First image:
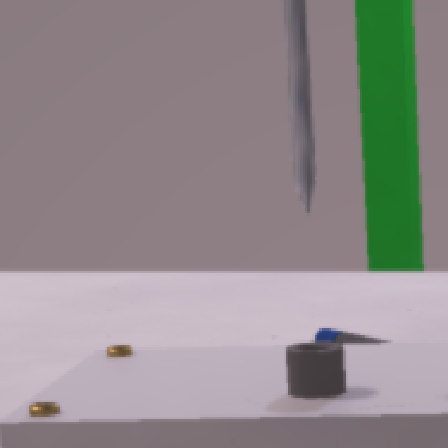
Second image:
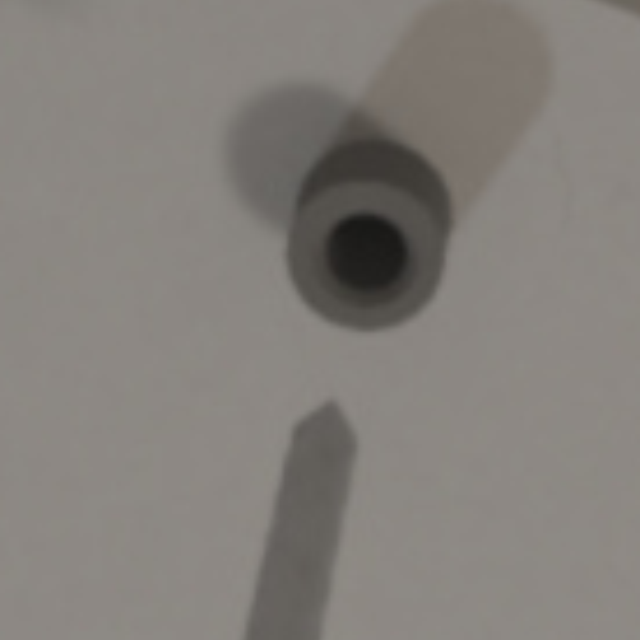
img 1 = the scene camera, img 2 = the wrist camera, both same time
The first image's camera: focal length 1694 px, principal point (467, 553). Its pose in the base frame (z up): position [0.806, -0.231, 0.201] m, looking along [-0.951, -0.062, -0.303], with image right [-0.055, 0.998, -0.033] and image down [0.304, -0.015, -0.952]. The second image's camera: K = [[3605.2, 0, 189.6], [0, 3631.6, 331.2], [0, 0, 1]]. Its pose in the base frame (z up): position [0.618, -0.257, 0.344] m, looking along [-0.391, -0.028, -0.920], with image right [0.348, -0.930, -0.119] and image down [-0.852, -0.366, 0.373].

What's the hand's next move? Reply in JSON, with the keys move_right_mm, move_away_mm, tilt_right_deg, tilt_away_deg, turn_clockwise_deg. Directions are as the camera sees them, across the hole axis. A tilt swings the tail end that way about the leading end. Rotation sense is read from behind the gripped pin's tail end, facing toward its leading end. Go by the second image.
{"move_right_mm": 0.1, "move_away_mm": -0.4, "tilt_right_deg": 0, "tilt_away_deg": 0, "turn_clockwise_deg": 0}

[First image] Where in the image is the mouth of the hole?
(314, 346)

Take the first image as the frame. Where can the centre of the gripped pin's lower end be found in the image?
(307, 214)

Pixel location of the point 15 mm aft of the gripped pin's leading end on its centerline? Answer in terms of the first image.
(301, 112)

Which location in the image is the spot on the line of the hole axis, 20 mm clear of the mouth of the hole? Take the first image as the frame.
(306, 216)

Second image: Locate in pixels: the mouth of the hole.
(365, 256)

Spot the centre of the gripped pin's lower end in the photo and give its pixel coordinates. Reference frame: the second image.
(332, 403)

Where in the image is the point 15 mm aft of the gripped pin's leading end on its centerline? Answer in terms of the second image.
(306, 527)

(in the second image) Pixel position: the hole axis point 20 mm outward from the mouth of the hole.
(336, 394)

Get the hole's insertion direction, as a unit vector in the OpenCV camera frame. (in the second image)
[0.12, -0.37, 0.92]

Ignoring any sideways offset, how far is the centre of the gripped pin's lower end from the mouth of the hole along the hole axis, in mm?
20 mm

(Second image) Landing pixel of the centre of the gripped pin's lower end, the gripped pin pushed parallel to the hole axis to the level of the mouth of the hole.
(361, 262)

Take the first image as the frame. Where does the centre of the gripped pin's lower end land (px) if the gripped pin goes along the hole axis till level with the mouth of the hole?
(315, 346)
